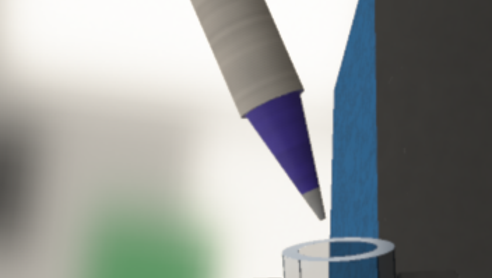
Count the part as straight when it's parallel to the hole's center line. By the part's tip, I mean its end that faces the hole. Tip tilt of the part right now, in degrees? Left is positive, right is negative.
-20°

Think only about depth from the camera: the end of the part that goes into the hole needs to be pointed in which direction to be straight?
Away from the camera

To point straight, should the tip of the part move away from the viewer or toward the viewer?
away

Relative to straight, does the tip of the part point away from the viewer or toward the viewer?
toward

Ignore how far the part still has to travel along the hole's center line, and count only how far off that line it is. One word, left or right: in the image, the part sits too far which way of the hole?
left

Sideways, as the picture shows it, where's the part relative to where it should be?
Too far left
